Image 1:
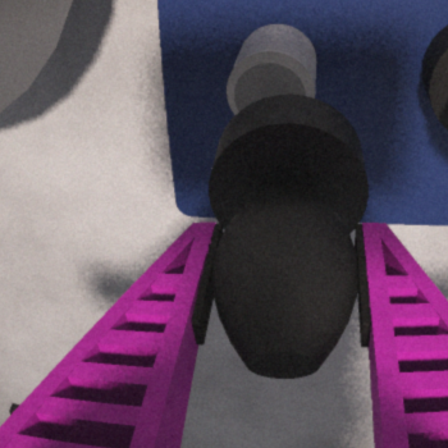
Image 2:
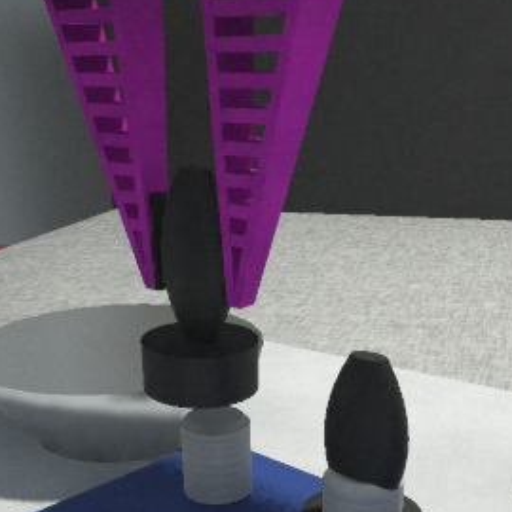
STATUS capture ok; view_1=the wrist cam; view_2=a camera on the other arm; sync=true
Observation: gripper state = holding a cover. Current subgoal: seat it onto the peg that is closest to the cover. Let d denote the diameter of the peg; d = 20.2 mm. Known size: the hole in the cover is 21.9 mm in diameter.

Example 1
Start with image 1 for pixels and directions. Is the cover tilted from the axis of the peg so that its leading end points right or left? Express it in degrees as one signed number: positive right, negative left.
-2

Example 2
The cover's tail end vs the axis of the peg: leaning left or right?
Right

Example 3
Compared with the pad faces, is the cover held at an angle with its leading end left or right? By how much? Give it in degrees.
2 deg left

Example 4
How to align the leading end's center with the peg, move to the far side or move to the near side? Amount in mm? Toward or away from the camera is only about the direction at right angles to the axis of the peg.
8.3 mm to the near side

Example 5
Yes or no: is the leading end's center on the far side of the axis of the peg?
Yes
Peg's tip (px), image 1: x=269, y=96
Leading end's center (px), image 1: x=289, y=160
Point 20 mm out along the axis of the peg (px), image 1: x=260, y=138
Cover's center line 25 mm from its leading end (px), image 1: x=286, y=232
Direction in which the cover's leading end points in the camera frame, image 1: [-0.03, -0.53, 0.85]
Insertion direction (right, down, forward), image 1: [0.00, -0.53, 0.85]
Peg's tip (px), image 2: x=214, y=415
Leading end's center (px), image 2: x=201, y=386
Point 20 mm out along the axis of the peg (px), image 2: x=211, y=347
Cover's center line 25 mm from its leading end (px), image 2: x=199, y=293
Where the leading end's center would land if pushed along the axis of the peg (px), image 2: x=203, y=429
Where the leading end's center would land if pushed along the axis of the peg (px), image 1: x=292, y=133
